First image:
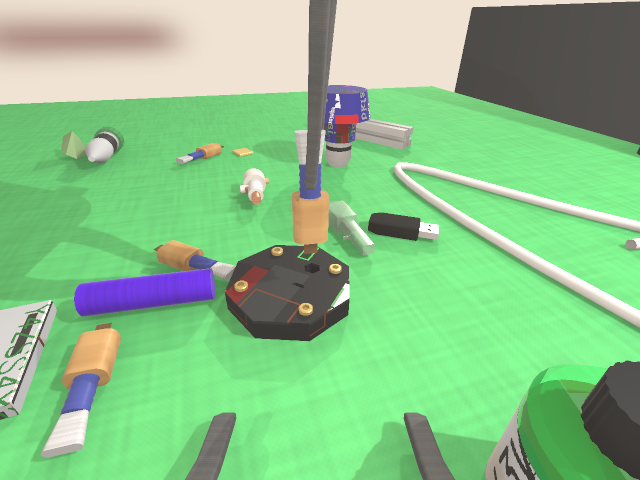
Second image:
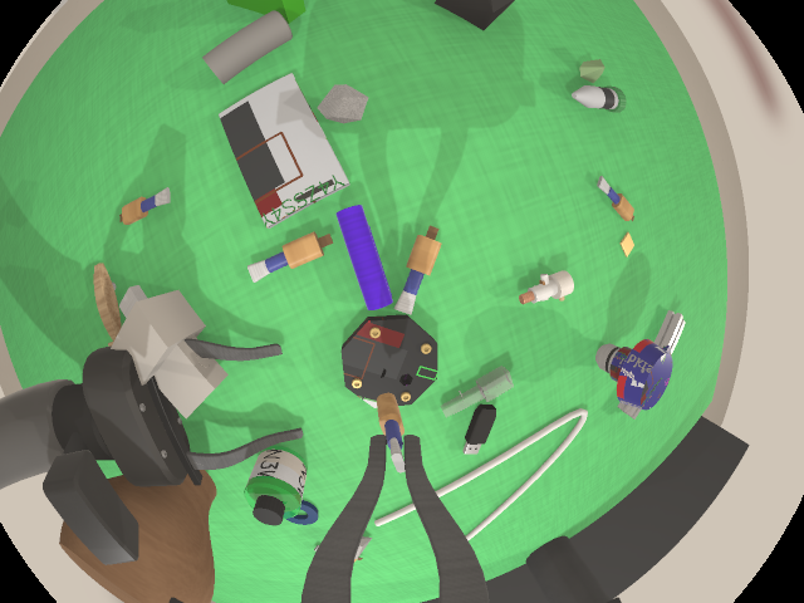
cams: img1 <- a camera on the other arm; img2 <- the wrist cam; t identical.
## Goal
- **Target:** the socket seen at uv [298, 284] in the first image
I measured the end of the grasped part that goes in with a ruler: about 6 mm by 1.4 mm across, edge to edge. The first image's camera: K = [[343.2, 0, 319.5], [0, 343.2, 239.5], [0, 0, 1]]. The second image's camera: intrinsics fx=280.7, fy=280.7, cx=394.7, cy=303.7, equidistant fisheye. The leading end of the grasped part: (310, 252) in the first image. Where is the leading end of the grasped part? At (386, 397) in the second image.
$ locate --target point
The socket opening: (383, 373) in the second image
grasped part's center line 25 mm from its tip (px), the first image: (310, 201)
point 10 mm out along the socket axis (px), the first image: (297, 268)
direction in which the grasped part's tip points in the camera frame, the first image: [-0.01, 0.84, 0.54]
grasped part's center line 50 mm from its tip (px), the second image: (398, 458)
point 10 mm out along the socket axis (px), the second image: (385, 380)
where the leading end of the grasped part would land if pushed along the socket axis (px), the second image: (383, 382)
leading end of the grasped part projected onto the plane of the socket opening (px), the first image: (310, 286)

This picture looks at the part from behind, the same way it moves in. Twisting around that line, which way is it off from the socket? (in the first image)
Counterclockwise.

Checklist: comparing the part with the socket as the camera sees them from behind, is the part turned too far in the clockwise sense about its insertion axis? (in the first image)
No
